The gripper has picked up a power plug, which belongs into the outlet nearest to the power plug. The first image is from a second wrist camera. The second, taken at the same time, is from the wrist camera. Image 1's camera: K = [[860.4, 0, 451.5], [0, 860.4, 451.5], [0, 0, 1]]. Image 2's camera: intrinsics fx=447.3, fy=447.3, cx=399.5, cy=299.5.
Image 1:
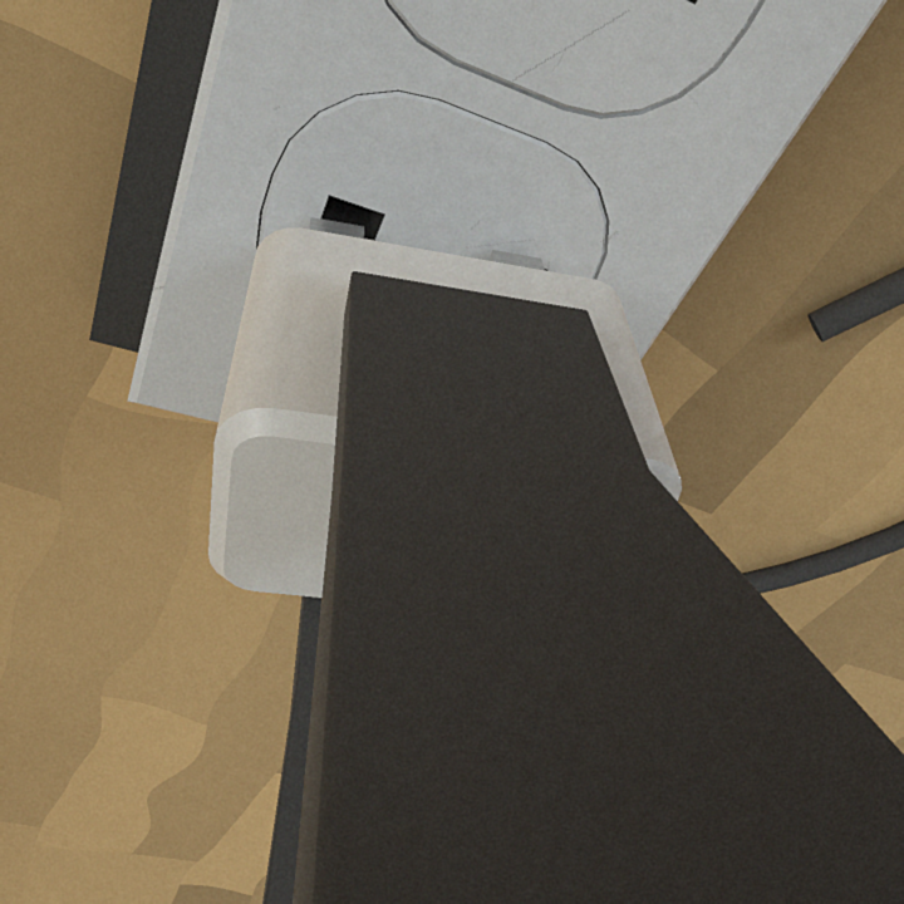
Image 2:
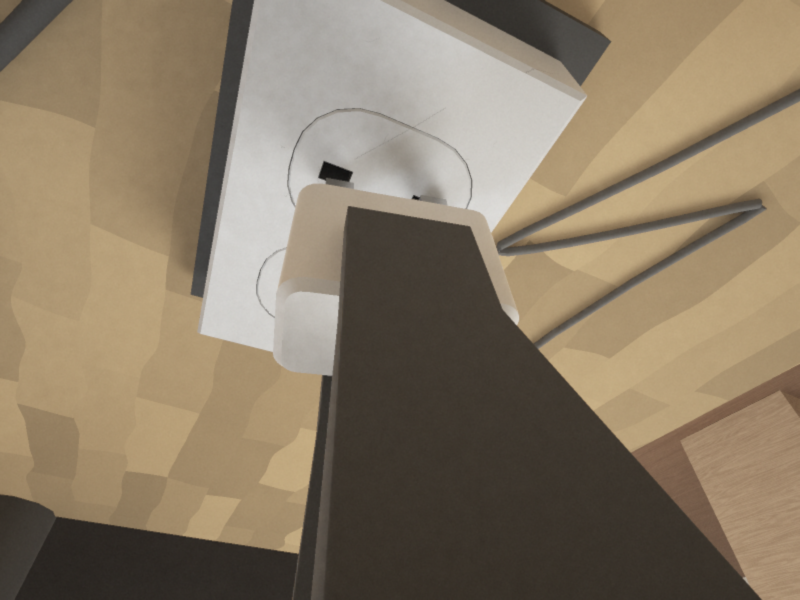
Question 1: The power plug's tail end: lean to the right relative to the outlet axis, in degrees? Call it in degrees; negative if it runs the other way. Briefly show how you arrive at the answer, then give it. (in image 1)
Tip at (425, 250)
10 mm back along its center line: (428, 296)
If it were straight, that would be at (432, 295)
The difference has a component of 4.5 px to the left
At about 8.8 px/mm, that's 4.5 / 8.8 = 0.5 mm
Its tail end leans asin(0.5 / 10) = 3° that way, so its tip points to the right
Answer: -3
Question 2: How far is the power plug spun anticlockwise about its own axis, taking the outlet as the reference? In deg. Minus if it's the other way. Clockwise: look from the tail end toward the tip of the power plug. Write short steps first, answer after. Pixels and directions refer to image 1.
Across its tip, its midline runs from (309, 230) to (536, 270)
Matched to the outlet, that would run from (313, 211) to (528, 287)
So it's rolled about 10° anticlockwise
Answer: +10
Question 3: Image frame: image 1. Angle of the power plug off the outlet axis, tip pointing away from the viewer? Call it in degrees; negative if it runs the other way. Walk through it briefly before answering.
If it were straight, the power plug would be seen about 30° from end-on
It's seen about 31° from end-on
Its tail end leans 31 - 30 = 1° away from the viewer, so its tip points toward the viewer
Answer: -1
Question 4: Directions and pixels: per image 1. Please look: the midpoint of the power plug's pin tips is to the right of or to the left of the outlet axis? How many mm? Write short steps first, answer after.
Tip at (425, 250), outlet at (436, 250)
Gap along the axis ≈ 0.8 mm
Pushed straight in, it lands at (425, 247)
Its miss has a component of 10.4 px to the left
Scale that way ≈ 8.13 px/mm
Offset = 10.4 / 8.13 = 1.3 mm
Answer: left, 1.3 mm
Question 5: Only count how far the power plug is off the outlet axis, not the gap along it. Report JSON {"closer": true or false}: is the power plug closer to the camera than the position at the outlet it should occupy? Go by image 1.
{"closer": true}
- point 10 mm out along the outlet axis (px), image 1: (443, 294)
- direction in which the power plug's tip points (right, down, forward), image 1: [-0.05, -0.69, 0.72]
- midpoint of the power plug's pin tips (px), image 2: (386, 195)
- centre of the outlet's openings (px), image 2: (380, 191)
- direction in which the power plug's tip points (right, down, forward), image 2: [-0.05, -0.69, 0.72]
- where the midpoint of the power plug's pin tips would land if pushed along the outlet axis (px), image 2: (386, 193)
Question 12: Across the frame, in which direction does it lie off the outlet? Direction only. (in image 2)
right
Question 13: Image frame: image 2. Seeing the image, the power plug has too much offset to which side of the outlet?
The right
